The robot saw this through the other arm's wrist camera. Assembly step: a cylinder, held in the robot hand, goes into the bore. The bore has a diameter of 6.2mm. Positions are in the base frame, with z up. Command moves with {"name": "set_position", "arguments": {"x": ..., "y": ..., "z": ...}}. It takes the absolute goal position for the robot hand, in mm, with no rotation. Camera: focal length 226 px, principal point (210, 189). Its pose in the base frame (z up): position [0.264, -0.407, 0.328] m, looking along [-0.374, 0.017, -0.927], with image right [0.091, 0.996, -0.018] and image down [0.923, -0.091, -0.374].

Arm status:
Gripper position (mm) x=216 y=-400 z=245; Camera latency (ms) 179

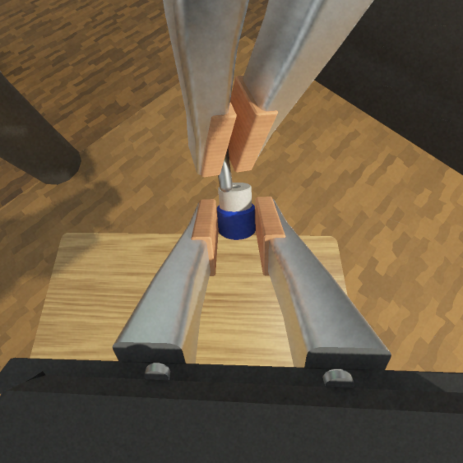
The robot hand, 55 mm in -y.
{"name": "set_position", "arguments": {"x": 216, "y": -455, "z": 245}}
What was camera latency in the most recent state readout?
179 ms
